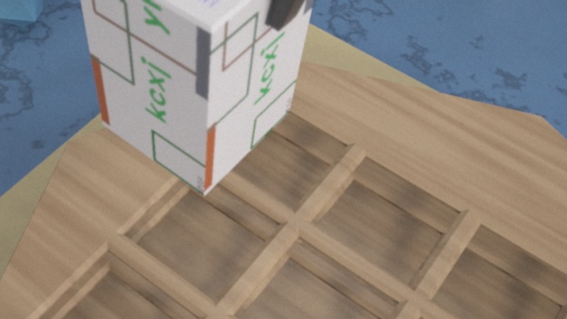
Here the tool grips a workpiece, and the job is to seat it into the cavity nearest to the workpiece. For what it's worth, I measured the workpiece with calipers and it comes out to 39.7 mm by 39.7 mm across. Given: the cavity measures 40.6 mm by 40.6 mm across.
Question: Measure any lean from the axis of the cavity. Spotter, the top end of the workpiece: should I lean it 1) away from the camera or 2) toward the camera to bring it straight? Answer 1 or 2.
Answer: 1
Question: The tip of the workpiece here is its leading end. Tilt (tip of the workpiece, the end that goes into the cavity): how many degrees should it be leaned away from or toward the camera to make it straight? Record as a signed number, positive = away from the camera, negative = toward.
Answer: -2°
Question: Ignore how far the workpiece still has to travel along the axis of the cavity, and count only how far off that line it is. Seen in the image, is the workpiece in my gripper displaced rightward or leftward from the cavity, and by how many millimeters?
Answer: Leftward, 7.4 mm
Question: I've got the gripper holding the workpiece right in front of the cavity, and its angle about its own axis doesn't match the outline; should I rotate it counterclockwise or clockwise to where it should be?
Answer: Rotate it 3° counterclockwise.
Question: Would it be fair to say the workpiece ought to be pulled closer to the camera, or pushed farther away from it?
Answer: pulled
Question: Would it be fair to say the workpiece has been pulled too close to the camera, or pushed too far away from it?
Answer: pushed
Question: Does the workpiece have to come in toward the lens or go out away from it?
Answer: in
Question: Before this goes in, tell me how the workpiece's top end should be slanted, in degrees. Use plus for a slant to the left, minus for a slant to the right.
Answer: -4°
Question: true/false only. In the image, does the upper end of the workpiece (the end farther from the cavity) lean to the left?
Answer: true
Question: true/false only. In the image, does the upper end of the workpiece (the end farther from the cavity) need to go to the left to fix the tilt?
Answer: false
